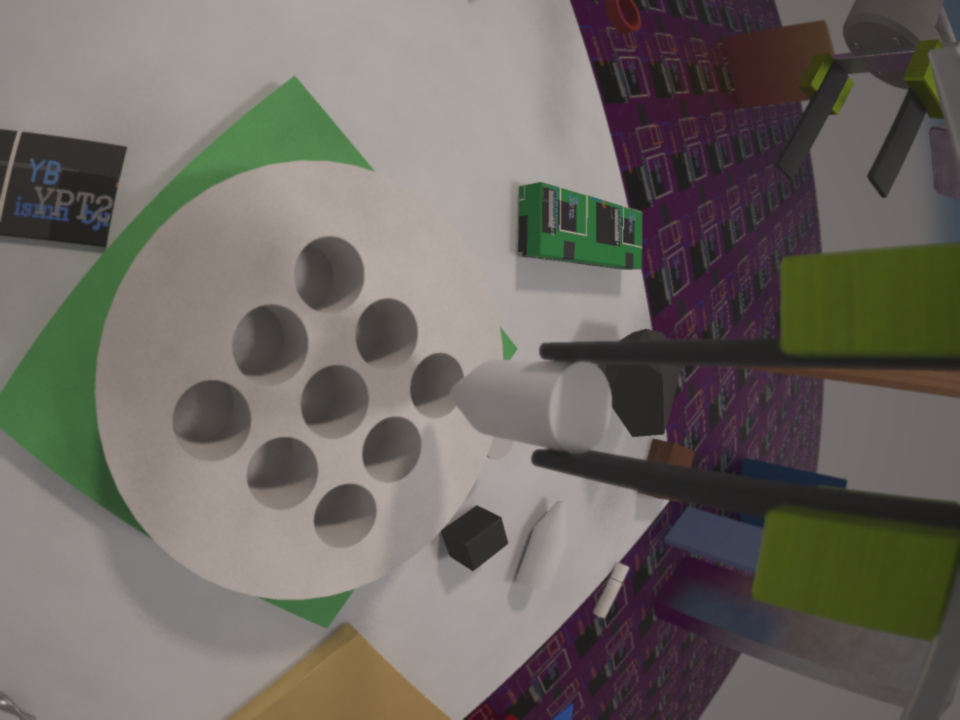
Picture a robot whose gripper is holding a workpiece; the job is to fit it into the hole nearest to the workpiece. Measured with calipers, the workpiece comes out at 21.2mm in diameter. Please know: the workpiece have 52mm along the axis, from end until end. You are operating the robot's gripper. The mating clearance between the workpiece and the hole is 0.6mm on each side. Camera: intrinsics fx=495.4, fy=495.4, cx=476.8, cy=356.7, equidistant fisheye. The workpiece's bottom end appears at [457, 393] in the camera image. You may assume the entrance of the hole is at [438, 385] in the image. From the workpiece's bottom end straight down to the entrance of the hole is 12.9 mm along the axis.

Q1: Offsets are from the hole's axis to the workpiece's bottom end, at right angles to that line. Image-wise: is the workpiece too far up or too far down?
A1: Too far down

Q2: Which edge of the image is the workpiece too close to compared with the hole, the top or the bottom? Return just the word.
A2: bottom

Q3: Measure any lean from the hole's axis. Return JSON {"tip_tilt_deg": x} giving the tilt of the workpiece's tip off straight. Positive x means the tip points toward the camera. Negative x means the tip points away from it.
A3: {"tip_tilt_deg": -6}

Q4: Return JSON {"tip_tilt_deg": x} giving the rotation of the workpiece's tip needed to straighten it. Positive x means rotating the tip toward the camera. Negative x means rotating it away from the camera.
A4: {"tip_tilt_deg": 6}

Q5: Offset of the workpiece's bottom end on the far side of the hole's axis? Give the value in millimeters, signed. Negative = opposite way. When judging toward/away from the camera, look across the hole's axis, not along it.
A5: -1.9

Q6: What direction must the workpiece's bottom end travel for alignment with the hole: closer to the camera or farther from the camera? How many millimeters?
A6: 1.9 mm farther

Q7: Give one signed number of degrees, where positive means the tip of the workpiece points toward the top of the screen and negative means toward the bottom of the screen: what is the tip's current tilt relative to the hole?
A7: -4

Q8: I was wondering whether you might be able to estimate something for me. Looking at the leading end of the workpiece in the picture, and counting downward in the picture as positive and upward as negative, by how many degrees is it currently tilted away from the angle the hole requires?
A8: +4°
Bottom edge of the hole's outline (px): [429, 418]
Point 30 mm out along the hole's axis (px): [499, 401]
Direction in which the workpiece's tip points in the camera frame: [-0.58, -0.01, 0.81]
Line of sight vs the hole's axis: 37°
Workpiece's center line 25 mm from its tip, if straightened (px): [513, 408]
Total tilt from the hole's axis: 7°
